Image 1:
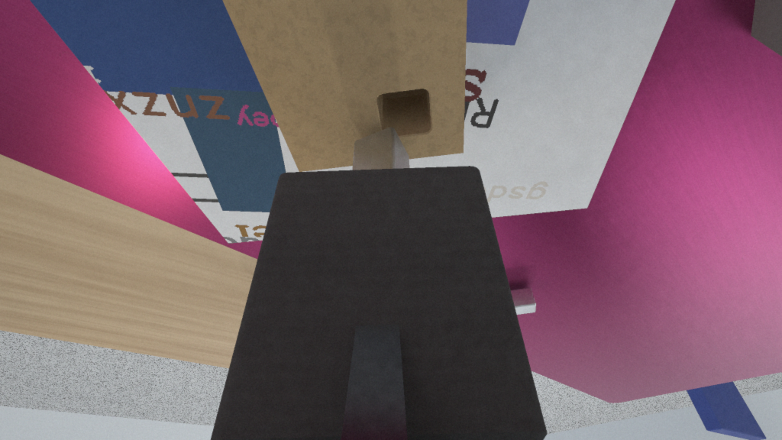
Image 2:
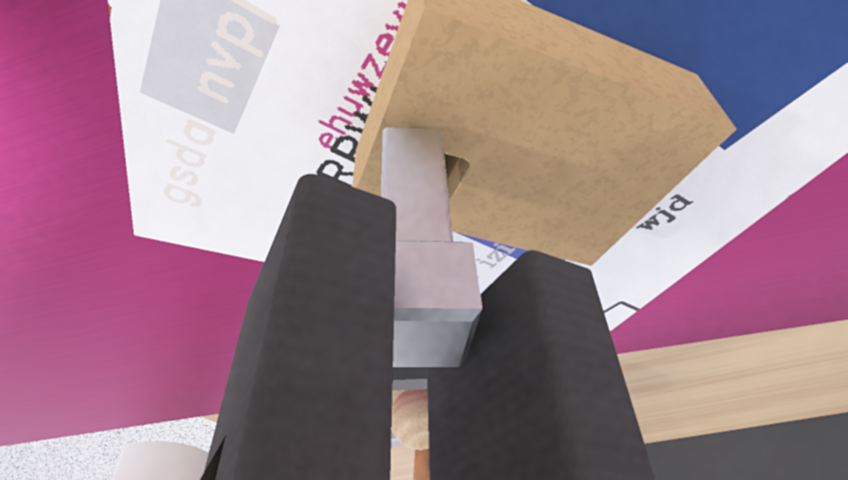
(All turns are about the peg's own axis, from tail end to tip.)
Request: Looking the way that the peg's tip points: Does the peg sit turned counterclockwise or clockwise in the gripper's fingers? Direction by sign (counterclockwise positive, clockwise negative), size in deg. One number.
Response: 22.6
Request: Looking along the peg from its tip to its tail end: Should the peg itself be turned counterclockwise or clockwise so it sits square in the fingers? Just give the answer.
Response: counterclockwise
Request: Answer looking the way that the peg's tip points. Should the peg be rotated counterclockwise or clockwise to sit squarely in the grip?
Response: clockwise
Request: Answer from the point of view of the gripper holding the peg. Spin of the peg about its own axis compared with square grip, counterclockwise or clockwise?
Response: counterclockwise
